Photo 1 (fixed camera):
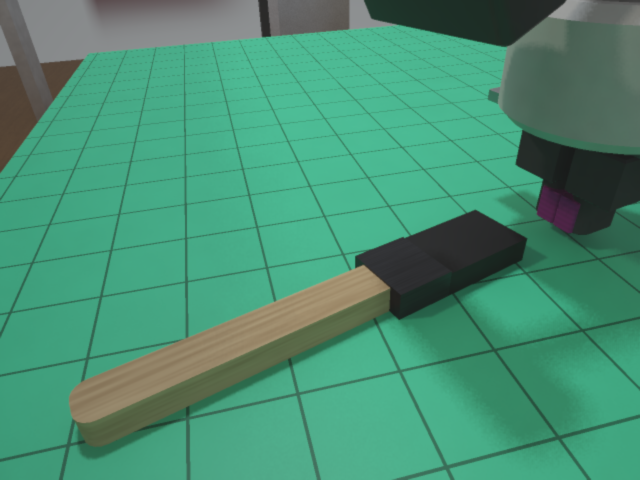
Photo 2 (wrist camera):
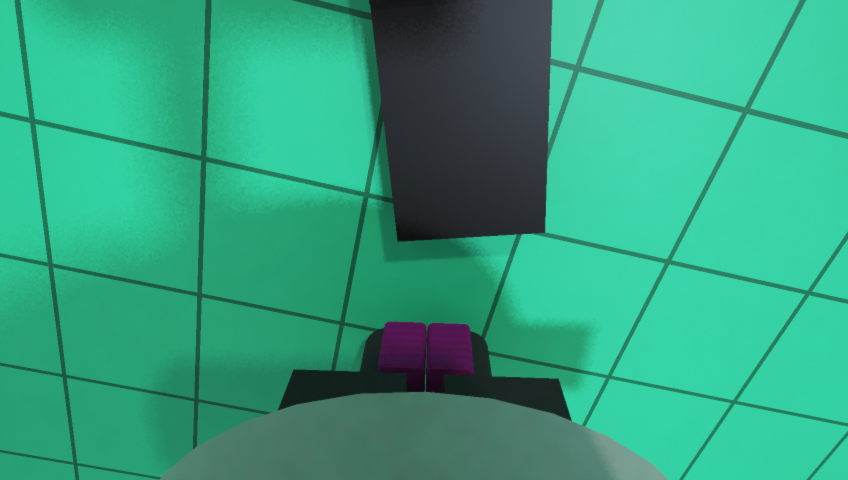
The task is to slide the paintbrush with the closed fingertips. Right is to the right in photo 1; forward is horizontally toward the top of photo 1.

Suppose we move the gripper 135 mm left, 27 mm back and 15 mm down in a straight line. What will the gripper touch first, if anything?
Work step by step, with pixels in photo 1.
Path of the gripper's tip: [571, 217] to [291, 285]
Height above the table: 9 mm to -6 mm
After 24 mm, a finger hits the paintbrush at [520, 234].
Answer: The paintbrush
